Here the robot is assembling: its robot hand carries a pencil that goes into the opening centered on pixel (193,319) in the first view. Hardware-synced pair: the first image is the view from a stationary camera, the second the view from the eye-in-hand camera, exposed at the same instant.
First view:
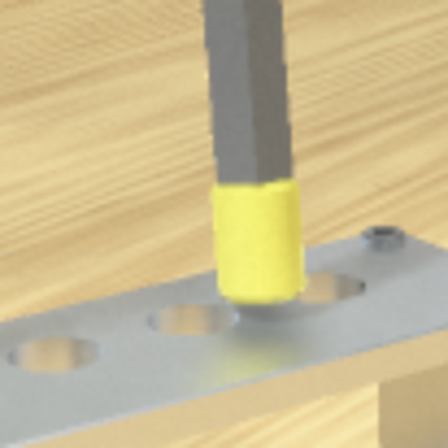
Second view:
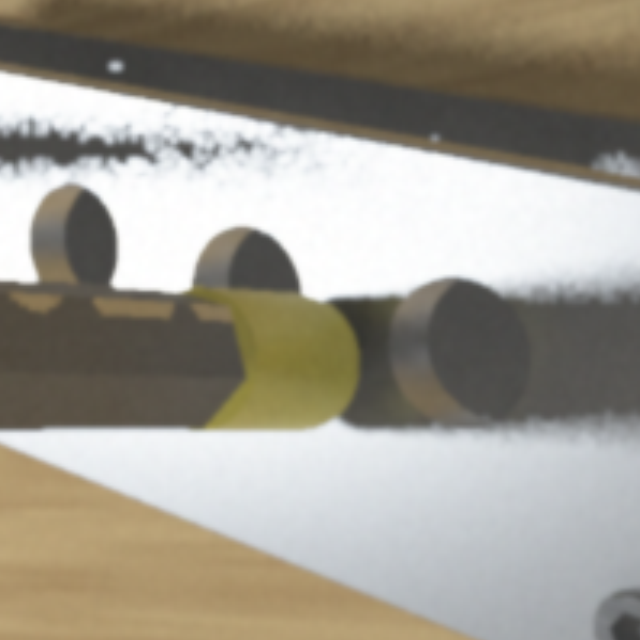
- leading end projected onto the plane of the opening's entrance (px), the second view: (322, 359)
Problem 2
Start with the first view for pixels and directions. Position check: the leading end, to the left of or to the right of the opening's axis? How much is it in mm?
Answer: right, 8.2 mm
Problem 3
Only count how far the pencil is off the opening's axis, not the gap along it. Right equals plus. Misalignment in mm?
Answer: 8.2 mm
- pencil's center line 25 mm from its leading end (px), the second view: (84, 355)
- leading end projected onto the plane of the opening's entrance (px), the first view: (263, 313)
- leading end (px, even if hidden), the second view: (304, 362)
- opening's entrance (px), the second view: (245, 293)
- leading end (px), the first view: (263, 296)
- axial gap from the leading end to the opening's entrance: 2.0 mm
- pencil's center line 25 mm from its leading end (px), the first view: (247, 85)
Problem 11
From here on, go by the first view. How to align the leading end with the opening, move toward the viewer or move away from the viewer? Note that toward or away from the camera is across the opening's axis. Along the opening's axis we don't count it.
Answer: toward
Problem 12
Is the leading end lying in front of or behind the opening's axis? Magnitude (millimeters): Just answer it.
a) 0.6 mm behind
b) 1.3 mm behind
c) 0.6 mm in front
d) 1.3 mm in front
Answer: b
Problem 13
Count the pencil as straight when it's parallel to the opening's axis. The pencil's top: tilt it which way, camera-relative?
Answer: Toward the camera.
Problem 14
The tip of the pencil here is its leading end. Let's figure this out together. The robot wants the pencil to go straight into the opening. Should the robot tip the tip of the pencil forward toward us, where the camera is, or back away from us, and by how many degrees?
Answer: Back away from us, 7 degrees.
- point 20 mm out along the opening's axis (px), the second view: (64, 315)
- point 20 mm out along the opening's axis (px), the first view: (188, 154)
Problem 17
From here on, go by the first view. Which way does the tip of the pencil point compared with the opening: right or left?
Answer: Right
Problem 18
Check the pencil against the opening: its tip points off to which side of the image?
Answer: Right
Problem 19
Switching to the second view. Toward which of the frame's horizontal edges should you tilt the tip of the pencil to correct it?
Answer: Toward the top edge
